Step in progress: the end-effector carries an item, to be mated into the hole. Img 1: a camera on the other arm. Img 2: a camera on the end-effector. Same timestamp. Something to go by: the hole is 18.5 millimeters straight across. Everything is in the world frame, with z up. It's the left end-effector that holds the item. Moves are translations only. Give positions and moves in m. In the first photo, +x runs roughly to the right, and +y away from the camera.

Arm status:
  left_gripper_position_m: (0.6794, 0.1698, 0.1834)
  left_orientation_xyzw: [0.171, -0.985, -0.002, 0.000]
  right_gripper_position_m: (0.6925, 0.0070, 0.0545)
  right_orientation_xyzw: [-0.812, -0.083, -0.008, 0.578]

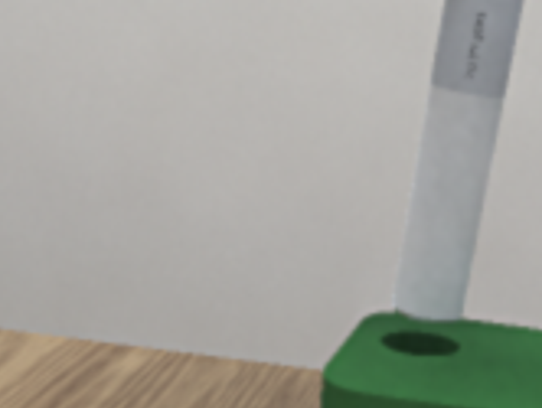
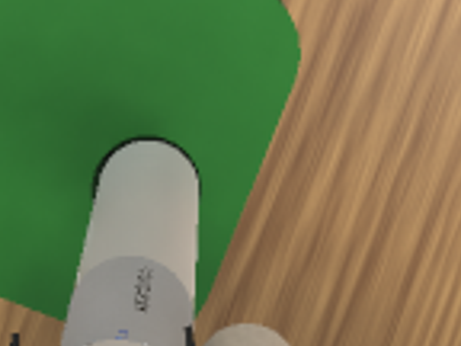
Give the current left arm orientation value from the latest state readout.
[0.171, -0.985, -0.002, 0.000]
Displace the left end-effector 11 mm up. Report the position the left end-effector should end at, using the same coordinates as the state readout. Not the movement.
(0.6794, 0.1698, 0.1944)
